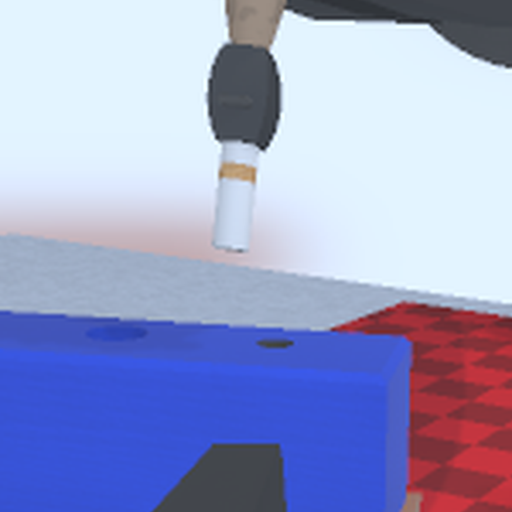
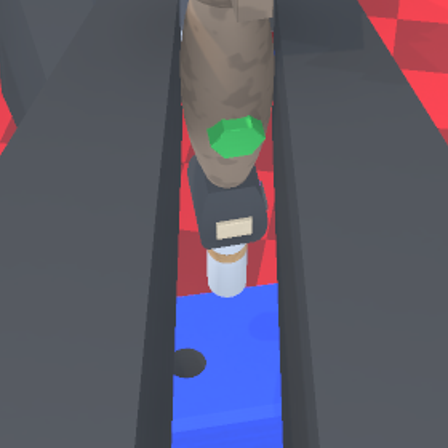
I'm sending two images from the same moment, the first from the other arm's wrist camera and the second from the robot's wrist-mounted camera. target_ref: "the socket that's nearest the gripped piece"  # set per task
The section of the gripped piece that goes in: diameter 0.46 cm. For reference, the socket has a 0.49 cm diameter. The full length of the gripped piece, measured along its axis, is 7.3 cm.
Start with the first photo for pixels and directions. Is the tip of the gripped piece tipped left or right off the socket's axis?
Left
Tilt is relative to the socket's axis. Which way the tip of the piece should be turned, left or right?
It should be turned to the right.
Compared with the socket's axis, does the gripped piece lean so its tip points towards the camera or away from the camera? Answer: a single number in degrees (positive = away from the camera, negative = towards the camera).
-15
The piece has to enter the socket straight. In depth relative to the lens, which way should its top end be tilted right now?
Toward the lens
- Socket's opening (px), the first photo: (275, 343)
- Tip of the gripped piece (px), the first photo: (230, 249)
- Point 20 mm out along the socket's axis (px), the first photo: (273, 186)
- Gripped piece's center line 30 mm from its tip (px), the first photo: (254, 5)
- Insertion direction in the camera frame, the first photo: [-0.04, 0.93, 0.37]
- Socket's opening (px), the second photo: (186, 363)
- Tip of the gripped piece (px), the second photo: (227, 280)
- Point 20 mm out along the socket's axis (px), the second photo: (183, 245)
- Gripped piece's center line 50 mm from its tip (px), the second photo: (227, 16)
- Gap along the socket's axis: 0.0121 m
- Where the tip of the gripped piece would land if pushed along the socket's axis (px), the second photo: (227, 349)
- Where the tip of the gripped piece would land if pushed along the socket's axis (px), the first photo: (232, 342)
